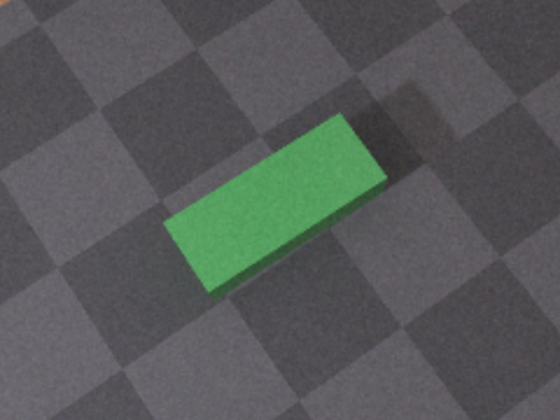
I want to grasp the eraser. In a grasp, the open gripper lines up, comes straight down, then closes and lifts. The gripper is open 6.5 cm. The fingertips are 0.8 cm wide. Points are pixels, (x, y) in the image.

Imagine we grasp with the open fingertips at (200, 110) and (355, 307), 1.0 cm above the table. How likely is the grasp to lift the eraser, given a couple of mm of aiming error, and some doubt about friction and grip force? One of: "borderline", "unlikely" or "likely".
borderline
